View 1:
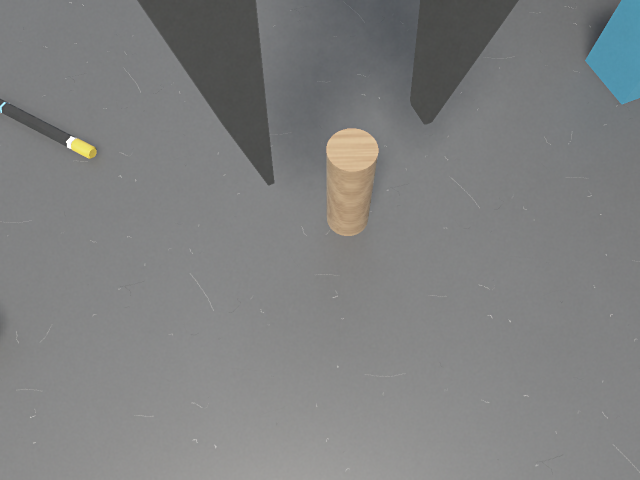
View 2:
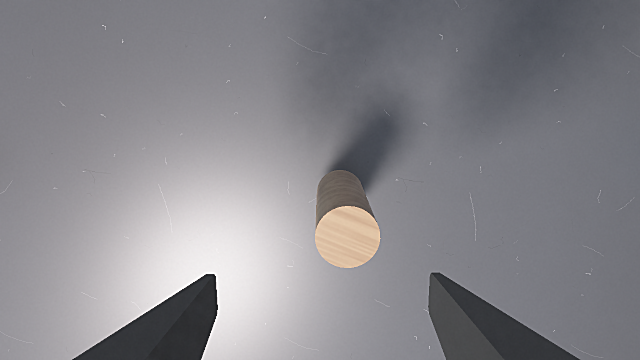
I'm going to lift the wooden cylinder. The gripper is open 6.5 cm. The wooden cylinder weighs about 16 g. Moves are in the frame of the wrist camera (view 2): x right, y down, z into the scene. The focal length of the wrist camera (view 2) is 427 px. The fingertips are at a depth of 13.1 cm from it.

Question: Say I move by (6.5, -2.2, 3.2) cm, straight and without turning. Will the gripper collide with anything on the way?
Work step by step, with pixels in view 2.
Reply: Path of the gripper's tip: (322, 291) to (492, 212)
Height above the table: 8.7 cm to 5.1 cm
After 4.7 cm, a finger hits the wooden cylinder at (345, 252).
Answer: Yes
